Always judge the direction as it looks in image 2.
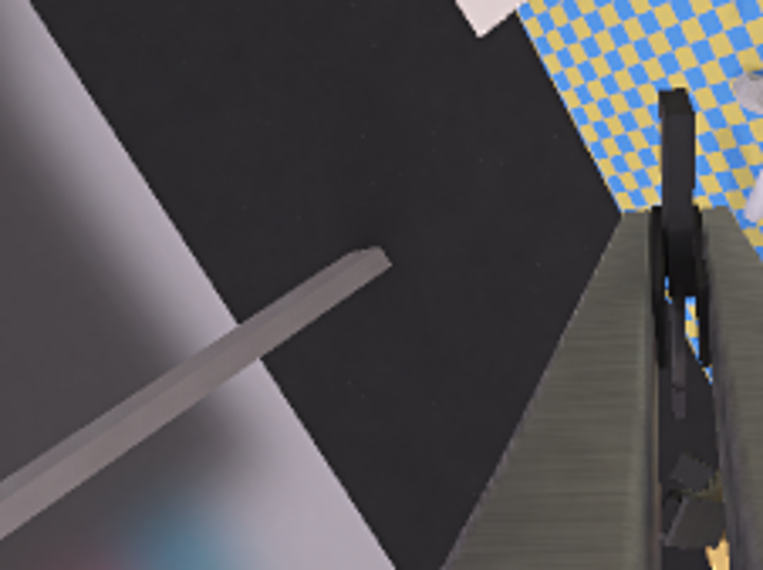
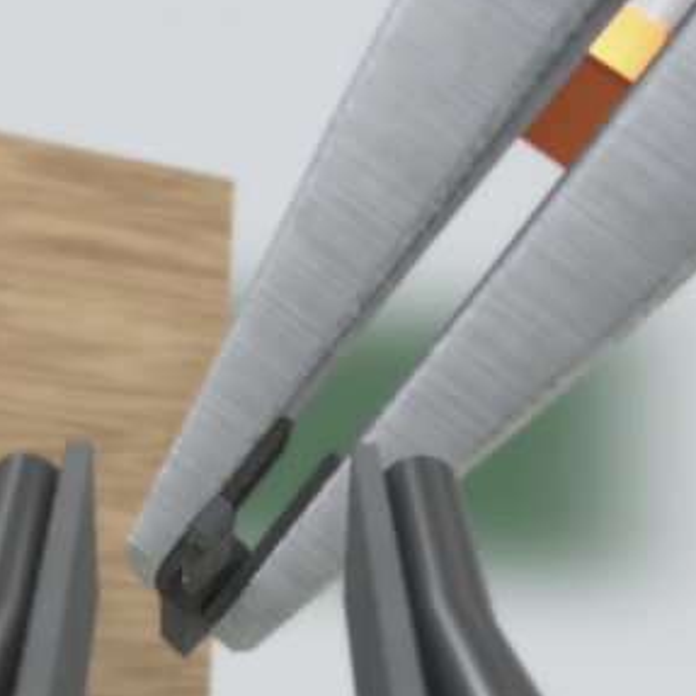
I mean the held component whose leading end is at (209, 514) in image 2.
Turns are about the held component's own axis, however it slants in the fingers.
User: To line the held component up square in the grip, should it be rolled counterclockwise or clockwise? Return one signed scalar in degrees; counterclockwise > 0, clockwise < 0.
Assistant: 5
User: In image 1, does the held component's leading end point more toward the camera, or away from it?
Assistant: away
